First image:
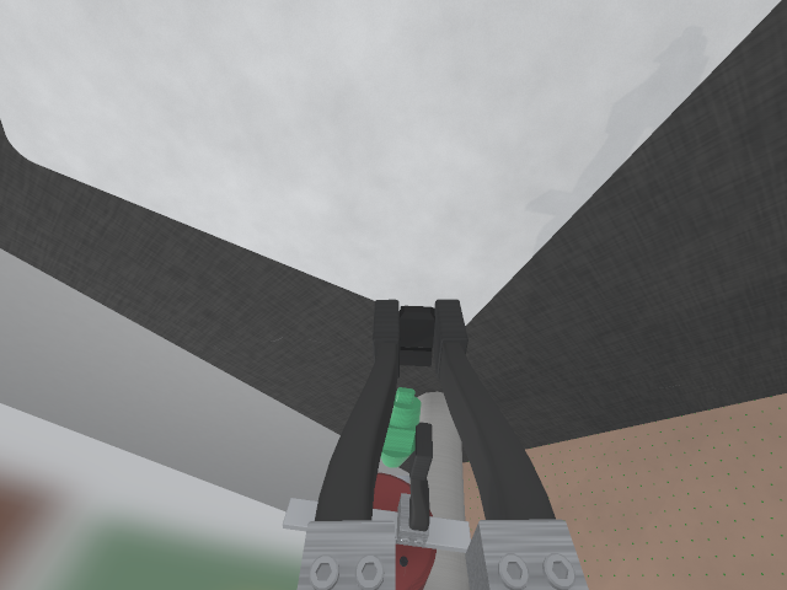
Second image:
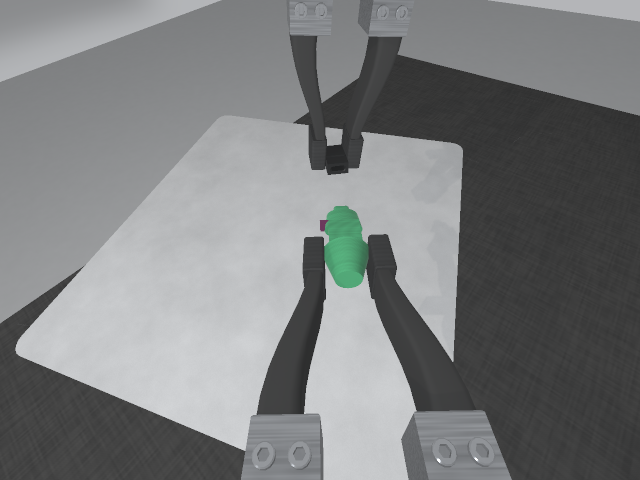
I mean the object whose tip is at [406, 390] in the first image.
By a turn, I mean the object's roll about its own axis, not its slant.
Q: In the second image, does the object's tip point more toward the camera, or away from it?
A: Away

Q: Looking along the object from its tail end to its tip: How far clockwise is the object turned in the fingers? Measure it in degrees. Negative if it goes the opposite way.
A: 0
